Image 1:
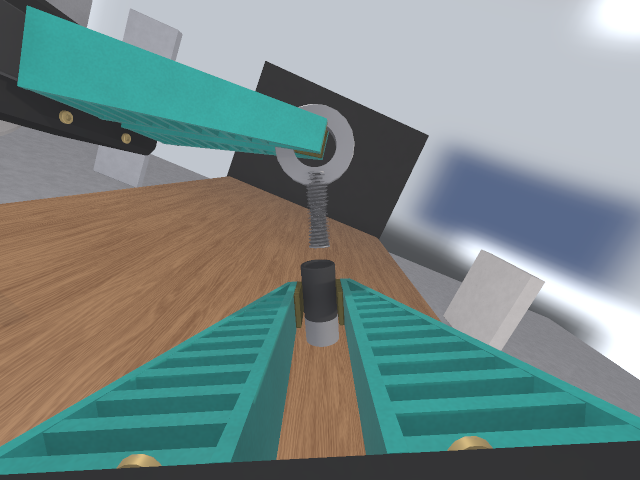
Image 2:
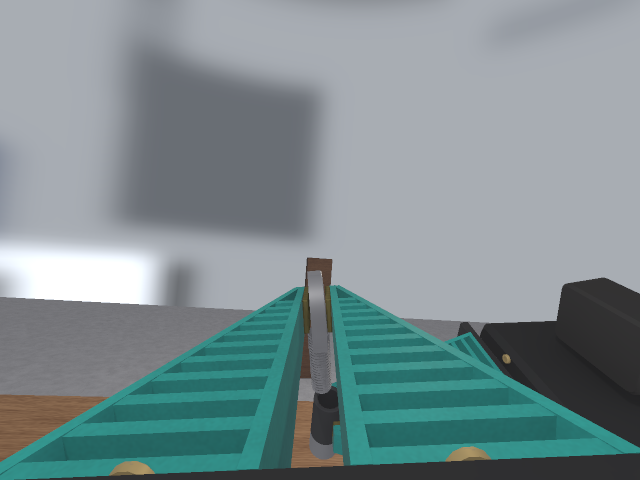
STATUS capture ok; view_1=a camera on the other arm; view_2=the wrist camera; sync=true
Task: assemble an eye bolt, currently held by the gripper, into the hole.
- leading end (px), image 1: (319, 247)
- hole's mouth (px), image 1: (317, 263)
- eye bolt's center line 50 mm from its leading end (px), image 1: (314, 133)
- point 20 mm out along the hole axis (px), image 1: (314, 219)
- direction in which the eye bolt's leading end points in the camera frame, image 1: [0.05, 1.00, 0.08]
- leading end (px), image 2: (321, 385)
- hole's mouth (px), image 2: (329, 397)
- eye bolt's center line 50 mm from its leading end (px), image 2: (316, 300)
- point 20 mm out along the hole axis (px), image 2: (333, 367)
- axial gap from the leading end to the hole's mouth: 7 mm
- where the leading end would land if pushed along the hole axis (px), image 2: (320, 395)
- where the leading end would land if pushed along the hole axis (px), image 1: (320, 261)

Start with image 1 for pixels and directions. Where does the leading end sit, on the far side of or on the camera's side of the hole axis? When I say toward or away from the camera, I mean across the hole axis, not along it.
far side

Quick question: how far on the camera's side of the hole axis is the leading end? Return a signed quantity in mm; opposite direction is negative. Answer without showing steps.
-4

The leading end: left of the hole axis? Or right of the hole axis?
right

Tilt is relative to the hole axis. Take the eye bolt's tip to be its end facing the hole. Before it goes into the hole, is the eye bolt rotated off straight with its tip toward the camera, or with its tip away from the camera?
It's rotated with its tip toward the camera.

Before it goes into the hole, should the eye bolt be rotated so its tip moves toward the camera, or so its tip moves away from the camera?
It should be rotated so its tip moves away from the camera.
